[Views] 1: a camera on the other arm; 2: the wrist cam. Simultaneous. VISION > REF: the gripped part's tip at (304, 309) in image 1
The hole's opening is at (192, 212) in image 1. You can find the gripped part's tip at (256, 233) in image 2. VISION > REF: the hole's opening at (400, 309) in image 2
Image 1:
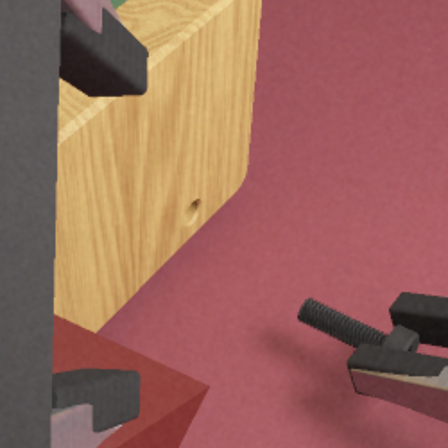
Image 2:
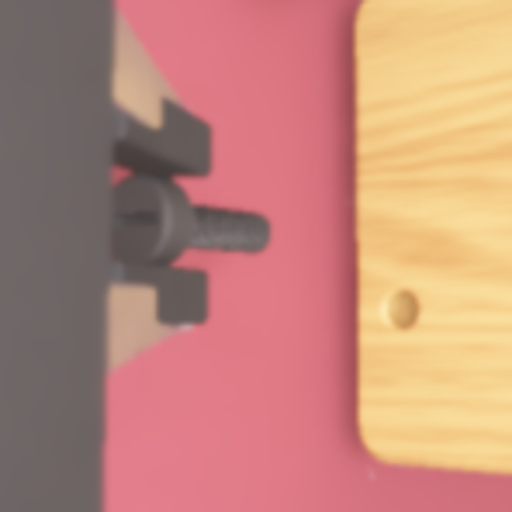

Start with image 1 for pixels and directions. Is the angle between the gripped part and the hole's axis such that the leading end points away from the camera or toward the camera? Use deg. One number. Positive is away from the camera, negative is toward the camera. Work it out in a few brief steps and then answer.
If it were straight, the gripped part would be seen about 75° from end-on
It's seen about 72° from end-on
Its back end leans 75 - 72 = 3° toward the camera, so its leading end points away from the camera
Answer: +3
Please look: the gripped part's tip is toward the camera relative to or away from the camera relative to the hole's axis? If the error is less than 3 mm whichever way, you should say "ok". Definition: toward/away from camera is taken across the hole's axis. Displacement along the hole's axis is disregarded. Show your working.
Image 1: leading end at (304, 309), hole at (192, 212)
Image 2: leading end at (256, 233), hole at (400, 309)
Let g be the gap along the axis, d the offset away from image 1's camera, and s the offset downward in image 1
s ≈ 7.6 mm
In image 1 it looks 32.0 mm out along the axis: 0.92 g + 0.4 d - 0.01 s = 32.0
In image 2 it looks -10.3 mm across the axis (down is positive): 0.64 d - 0.77 s = -10.3
Solving: g = 37.9 mm, d = -7.0 mm
Answer: Toward
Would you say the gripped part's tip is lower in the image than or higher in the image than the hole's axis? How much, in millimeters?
7.6 mm lower
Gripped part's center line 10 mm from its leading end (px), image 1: (343, 328)
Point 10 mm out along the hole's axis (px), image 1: (226, 230)
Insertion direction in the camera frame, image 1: [-0.80, -0.47, 0.38]
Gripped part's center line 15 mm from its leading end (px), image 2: (187, 225)
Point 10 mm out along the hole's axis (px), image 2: (366, 308)
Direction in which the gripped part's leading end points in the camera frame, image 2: [0.61, 0.00, 0.79]
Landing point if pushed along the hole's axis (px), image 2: (403, 247)
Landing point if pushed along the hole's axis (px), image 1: (167, 235)
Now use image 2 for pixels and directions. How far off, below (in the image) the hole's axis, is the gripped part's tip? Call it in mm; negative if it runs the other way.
-10.3
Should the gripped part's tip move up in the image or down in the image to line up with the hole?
Down
